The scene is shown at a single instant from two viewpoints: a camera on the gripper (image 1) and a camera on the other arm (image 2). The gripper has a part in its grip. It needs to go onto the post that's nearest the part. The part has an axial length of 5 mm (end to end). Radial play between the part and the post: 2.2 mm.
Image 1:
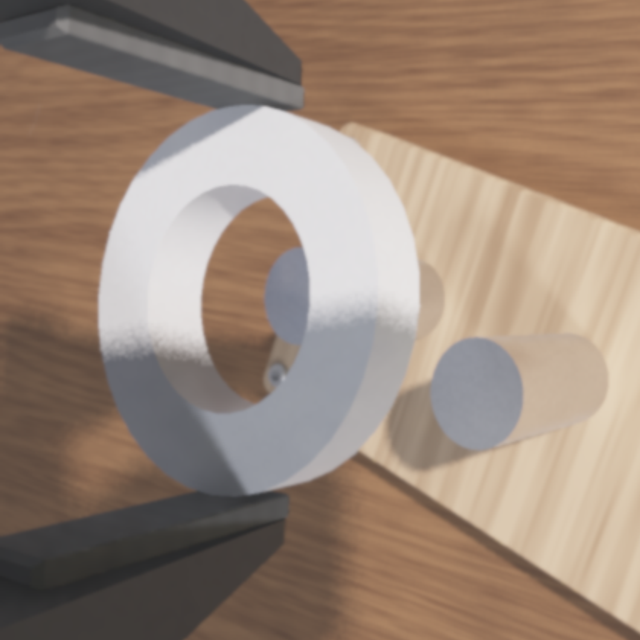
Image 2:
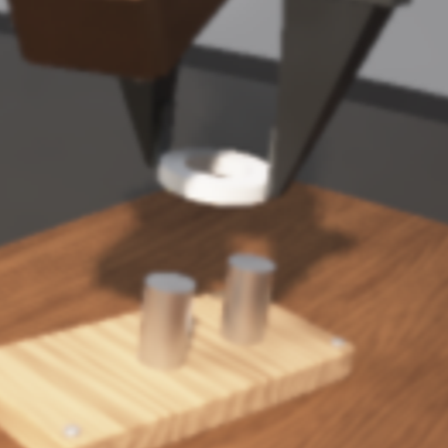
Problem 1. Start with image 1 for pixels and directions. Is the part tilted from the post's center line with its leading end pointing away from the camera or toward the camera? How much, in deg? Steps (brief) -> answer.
If it were straight, the part would be seen about 50° from end-on
It's seen about 48° from end-on
Its tail end leans 50 - 48 = 2° toward the camera, so its leading end points away from the camera
Answer: 2° away

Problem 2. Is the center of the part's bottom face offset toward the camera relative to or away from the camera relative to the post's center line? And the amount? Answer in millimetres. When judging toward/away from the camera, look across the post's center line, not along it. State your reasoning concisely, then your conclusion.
Image 1: leading end at [274, 300], post at [475, 393]
Image 2: leading end at [216, 184], post at [170, 282]
Let g be the gap along the axis, d the offset away from image 1's camera, and s the offset downward in image 1
s ≈ -12.1 mm
In image 1 it looks 17.5 mm out along the axis: 0.59 g + 0.81 d + 0.08 s = 17.5
In image 2 it looks 30.6 mm out along the axis: 0.93 g + 0.36 d + 0.12 s = 30.6
Solving: g = 35.7 mm, d = -3.2 mm
Answer: 3.2 mm toward

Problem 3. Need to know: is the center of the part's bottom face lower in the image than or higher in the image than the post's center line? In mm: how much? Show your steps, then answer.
Leading end at [274, 300], post at [475, 393]
Gap along the axis ≈ 35.9 mm
Pushed straight on, it lands at [489, 305]
Its miss has a component of 86.4 px up in the image
Scale that way ≈ 7.15 px/mm
Offset = 86.4 / 7.15 = 12.1 mm
Answer: 12.1 mm higher

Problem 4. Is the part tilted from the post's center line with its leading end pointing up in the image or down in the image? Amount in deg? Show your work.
Leading end at [274, 300]
10 mm back along its center line: [175, 295]
If it were straight, that would be at [172, 298]
The difference has a component of 1.9 px up in the image
At about 12.03 px/mm, that's 1.9 / 12.03 = 0.2 mm
Its tail end leans asin(0.2 / 10) = 1° that way, so its leading end points down in the image
Answer: 1° down
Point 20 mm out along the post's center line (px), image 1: [373, 409]
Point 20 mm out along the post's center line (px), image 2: [177, 222]
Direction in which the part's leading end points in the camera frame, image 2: [-0.05, 0.91, 0.42]
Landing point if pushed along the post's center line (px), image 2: [202, 295]
